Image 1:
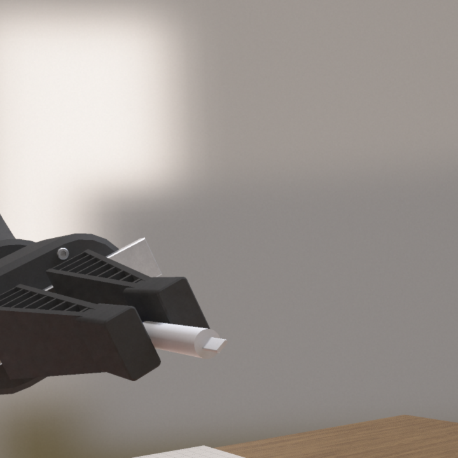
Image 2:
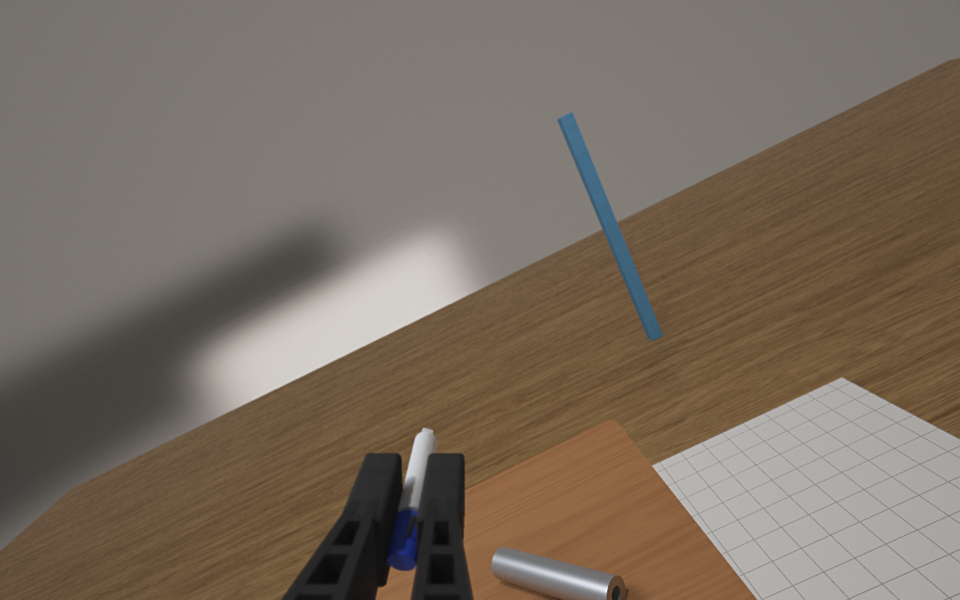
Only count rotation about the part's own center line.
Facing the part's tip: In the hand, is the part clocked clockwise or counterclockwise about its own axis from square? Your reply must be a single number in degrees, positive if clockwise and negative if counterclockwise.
-18
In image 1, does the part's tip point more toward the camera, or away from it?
toward
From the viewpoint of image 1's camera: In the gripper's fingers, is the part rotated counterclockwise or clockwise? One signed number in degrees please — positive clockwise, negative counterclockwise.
-18
